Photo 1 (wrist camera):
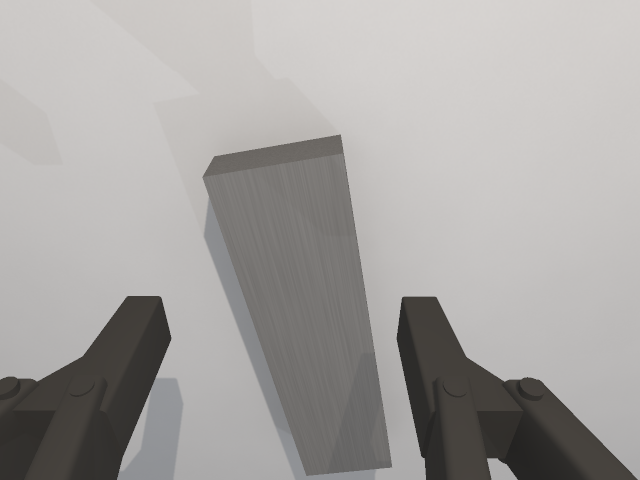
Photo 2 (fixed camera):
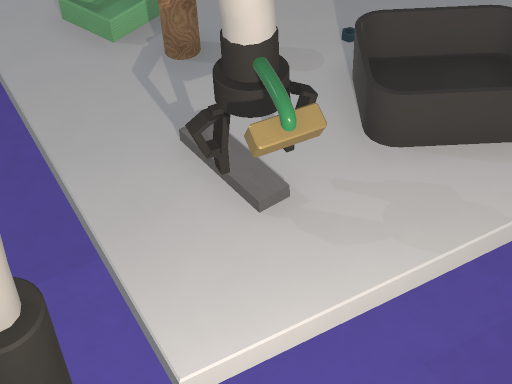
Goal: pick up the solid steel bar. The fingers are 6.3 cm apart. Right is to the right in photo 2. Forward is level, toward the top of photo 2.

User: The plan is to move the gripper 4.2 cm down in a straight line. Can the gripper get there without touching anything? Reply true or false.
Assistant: false
